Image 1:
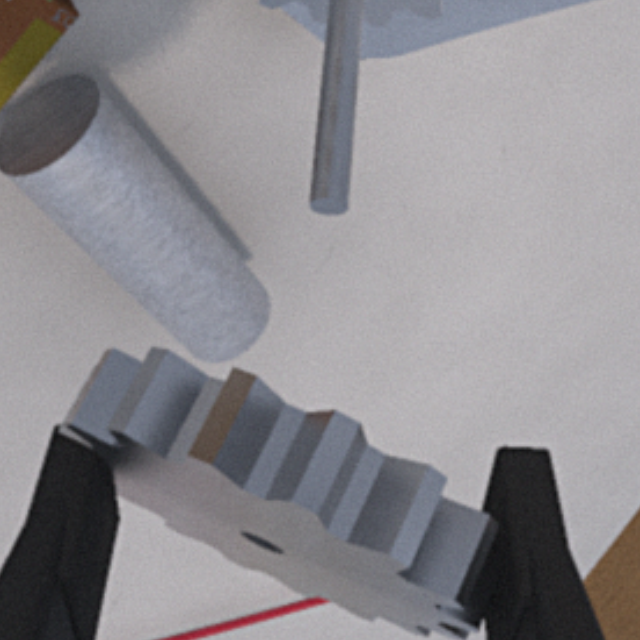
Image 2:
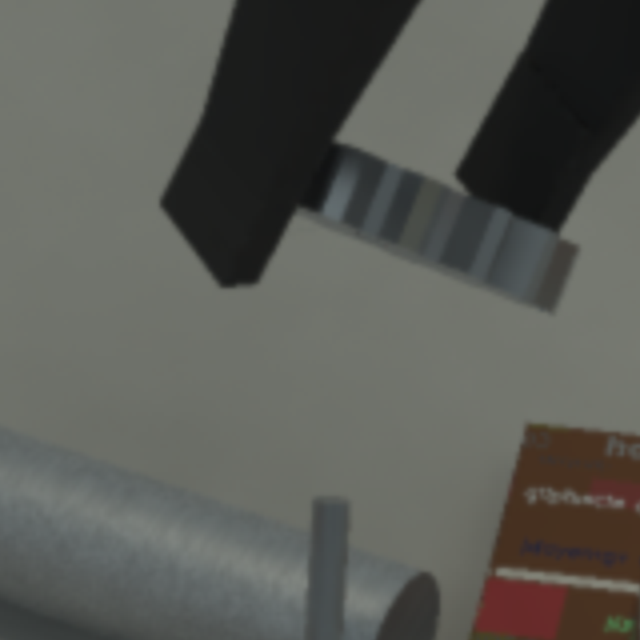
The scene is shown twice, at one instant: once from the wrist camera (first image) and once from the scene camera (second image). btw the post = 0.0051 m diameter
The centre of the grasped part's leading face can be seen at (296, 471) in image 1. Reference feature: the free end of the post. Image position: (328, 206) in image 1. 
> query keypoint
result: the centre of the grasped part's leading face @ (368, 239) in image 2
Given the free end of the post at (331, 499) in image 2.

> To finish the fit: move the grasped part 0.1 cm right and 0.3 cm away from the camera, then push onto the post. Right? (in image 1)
Not yet. Tilt the grasped part's tail end 20° right and 6° away from the camera, pivoting on its leading end. Then make that move, and push it straight on.

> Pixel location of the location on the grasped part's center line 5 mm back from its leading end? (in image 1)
(278, 509)

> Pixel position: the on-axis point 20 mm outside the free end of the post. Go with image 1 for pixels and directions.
(315, 353)

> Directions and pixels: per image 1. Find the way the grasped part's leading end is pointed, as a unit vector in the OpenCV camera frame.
[0.42, -0.86, 0.28]

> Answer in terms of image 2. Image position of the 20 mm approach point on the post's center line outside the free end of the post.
(340, 351)

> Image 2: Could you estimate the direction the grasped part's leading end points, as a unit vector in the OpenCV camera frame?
[-0.38, 0.93, 0.02]

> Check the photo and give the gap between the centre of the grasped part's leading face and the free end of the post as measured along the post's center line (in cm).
3.5

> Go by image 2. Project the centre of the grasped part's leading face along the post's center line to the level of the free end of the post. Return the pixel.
(353, 503)

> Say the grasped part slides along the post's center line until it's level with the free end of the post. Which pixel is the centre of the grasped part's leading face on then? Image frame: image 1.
(321, 195)

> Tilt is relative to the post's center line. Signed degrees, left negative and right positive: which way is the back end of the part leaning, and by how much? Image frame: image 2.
+19°
